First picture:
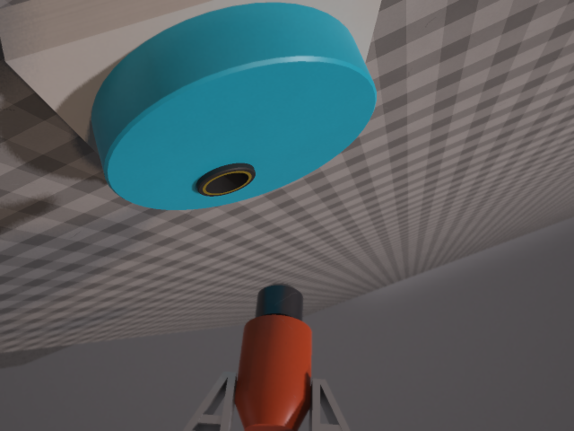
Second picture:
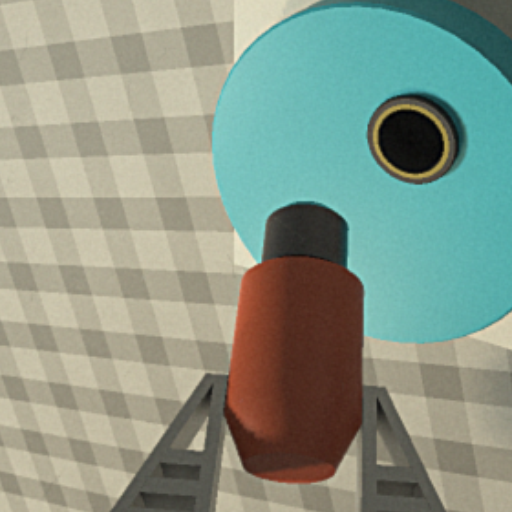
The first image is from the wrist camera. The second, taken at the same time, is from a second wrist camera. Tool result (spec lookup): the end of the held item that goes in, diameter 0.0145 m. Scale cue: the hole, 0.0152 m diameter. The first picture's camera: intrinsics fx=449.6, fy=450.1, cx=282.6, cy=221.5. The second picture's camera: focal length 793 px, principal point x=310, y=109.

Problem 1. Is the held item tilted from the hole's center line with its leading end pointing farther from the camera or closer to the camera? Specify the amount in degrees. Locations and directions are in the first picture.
28° farther
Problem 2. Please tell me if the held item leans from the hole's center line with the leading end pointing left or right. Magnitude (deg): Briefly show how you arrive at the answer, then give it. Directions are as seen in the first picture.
Leading end at x=280, y=292
30 mm back along its center line: x=273, y=385
If it were straight, that would be at x=313, y=387
The difference has a component of 36.1 px left
At about 3.51 px/mm, that's 36.1 / 3.51 = 10.3 mm
Its tail end leans asin(10.3 / 30) = 20° that way, so its leading end points right
So: 20° right
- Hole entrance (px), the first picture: x=227, y=183
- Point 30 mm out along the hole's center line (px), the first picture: x=254, y=266
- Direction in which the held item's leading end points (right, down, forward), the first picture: [0.06, -0.75, 0.66]
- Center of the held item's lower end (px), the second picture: x=307, y=217
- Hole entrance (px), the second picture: x=410, y=141
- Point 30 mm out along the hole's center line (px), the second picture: x=357, y=202
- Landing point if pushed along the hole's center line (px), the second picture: x=387, y=134
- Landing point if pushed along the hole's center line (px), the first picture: x=242, y=179
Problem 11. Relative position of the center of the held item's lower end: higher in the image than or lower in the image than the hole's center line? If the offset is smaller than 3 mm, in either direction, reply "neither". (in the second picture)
neither
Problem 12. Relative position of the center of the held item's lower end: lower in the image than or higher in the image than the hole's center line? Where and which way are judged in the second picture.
Higher
